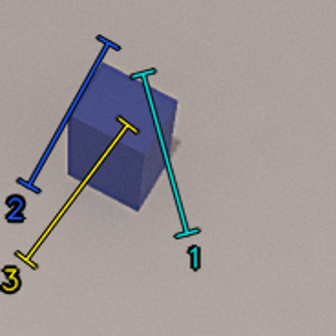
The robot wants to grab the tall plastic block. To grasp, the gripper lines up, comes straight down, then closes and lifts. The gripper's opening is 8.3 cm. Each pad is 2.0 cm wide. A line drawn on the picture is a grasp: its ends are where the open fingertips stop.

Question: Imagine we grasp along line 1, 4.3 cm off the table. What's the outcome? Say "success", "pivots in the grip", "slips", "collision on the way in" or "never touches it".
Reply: slips
